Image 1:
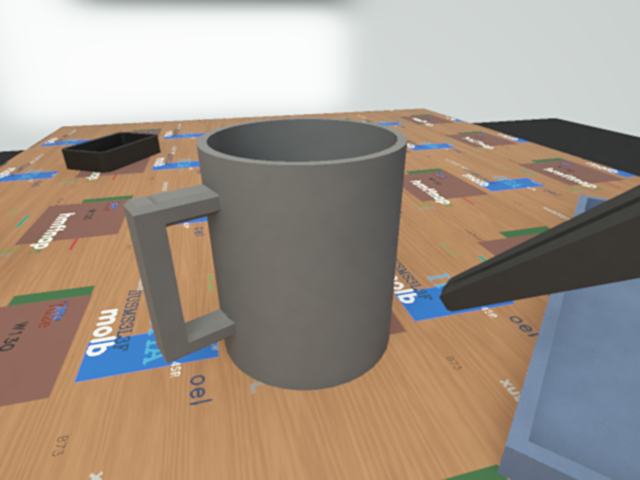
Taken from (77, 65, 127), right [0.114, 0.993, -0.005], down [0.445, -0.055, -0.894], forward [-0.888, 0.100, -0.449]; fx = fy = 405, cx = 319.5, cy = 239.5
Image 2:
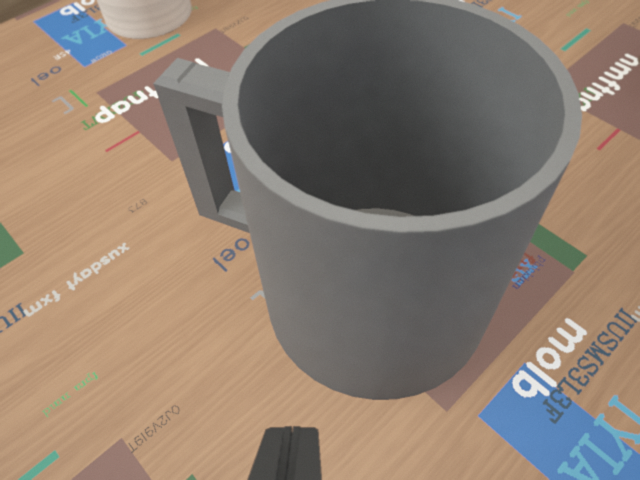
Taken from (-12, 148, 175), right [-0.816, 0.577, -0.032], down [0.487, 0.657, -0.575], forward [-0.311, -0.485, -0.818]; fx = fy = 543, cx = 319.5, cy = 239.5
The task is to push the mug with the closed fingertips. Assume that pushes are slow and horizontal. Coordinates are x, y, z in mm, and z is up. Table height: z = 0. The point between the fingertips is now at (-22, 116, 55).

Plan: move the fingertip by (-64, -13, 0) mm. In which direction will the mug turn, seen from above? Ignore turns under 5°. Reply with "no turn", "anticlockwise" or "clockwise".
anticlockwise

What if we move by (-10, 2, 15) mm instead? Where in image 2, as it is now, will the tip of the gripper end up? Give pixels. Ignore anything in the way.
(335, 391)

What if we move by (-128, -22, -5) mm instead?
(591, 139)

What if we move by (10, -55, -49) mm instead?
(188, 357)
